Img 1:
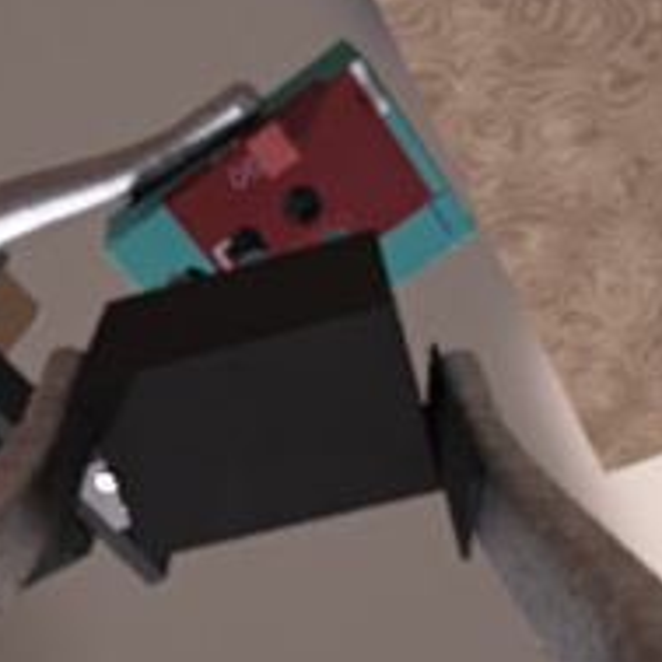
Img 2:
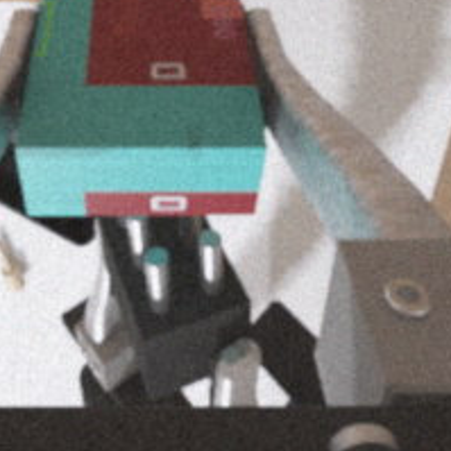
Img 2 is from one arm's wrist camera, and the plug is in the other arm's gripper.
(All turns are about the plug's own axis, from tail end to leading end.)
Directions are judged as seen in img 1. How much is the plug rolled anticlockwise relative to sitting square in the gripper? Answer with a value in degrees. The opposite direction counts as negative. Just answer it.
17

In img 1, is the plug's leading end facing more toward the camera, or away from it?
away

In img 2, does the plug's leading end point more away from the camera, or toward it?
toward
